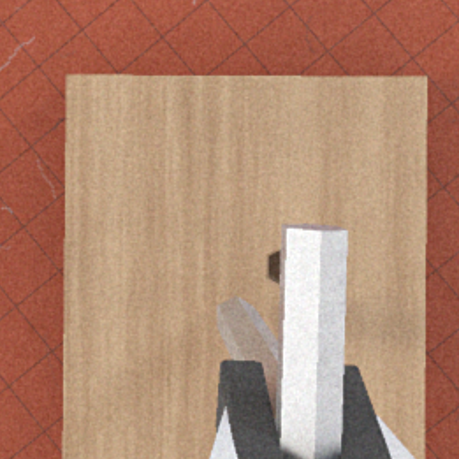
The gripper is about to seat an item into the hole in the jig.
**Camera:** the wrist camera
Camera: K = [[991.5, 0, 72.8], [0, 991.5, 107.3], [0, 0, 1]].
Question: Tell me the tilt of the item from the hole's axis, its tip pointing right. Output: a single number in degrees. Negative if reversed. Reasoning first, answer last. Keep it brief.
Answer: Tip at [235, 316]
50 mm back along its center line: [274, 385]
If it were straight, that would be at [256, 383]
The difference has a component of 17.8 px right
At about 6.77 px/mm, that's 17.8 / 6.77 = 2.6 mm
Its tail end leans asin(2.6 / 50) = 3° that way, so its tip points left
=> -3

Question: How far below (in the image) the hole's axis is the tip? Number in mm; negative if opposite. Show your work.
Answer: Tip at [235, 316], hole at [287, 268]
Gap along the axis ≈ 7.5 mm
Pushed straight in, it lands at [232, 308]
Its miss has a component of 41.7 px toward the bottom of the picture
Scale that way ≈ 4.83 px/mm
Offset = 41.7 / 4.83 = 8.6 mm
=> 8.6

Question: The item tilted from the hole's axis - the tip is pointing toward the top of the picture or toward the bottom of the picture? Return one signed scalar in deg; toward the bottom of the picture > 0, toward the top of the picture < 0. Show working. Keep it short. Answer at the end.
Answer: Tip at [235, 316]
50 mm back along its center line: [274, 385]
If it were straight, that would be at [256, 383]
The difference has a component of 1.2 px toward the bottom of the picture
At about 6.68 px/mm, that's 1.2 / 6.68 = 0.2 mm
Its tail end leans asin(0.2 / 50) = 0° that way
=> 0

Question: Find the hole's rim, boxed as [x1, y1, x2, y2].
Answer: [268, 247, 306, 288]
